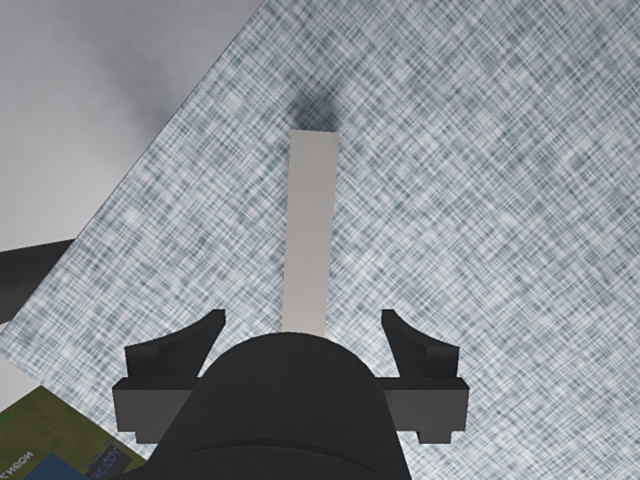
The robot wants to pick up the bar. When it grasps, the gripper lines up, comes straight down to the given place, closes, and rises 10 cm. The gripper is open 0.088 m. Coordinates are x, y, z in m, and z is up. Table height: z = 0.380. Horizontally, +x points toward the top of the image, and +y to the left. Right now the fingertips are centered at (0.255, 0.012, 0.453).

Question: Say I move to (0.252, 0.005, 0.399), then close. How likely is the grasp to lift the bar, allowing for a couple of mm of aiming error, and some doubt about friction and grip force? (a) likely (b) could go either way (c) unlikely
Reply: b

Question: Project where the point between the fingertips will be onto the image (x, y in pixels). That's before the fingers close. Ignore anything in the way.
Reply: (316, 287)

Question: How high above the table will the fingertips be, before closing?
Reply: 0.019 m
